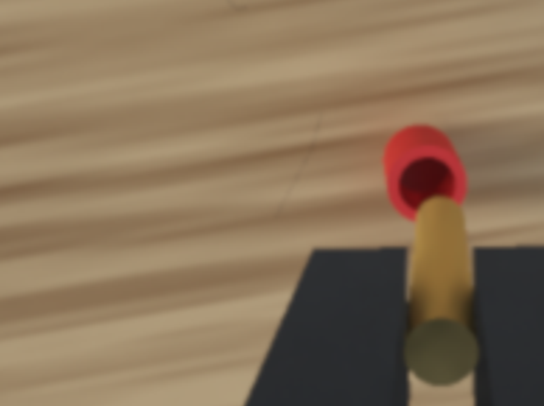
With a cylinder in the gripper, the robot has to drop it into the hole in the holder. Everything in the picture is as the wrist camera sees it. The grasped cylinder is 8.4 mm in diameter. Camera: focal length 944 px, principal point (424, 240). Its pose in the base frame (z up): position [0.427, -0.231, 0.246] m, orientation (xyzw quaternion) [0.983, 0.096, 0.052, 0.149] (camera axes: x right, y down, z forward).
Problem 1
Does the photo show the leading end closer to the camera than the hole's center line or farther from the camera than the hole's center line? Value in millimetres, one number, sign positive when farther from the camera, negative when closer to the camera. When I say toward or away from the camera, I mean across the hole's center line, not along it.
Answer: 1.9

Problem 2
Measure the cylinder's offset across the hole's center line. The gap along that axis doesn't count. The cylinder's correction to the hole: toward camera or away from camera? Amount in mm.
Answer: Toward camera, 1.9 mm.

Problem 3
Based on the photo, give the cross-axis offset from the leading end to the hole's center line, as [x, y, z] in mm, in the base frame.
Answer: [-1.3, 1.5, 0.0]

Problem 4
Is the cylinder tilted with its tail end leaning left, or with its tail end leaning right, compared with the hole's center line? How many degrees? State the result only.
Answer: 4.4° left

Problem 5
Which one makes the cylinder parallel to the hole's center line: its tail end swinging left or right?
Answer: Right

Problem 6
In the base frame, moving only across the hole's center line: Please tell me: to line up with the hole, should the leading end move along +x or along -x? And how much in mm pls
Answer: 1.3 mm -x

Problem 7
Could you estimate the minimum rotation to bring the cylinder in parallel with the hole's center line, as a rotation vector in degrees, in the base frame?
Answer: [0, 5, 0]

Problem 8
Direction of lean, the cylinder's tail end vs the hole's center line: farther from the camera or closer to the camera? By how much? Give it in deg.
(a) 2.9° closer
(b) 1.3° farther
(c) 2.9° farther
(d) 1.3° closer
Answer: a

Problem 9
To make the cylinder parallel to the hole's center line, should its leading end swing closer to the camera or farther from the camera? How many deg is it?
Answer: 2.9° closer
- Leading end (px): (440, 220)
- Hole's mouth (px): (427, 185)
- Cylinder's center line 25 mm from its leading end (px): (440, 264)
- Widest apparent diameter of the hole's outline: 58 px
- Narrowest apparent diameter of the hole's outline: 56 px
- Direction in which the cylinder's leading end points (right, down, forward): [0.02, -0.28, 0.96]
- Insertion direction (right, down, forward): [-0.07, -0.30, 0.95]

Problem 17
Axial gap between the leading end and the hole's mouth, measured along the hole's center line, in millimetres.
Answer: Unclear from nearly end-on: about 13 to 32 mm. A look from the side would help.
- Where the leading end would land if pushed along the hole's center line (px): (432, 193)
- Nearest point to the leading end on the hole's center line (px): (435, 211)
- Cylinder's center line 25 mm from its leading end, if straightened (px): (455, 268)
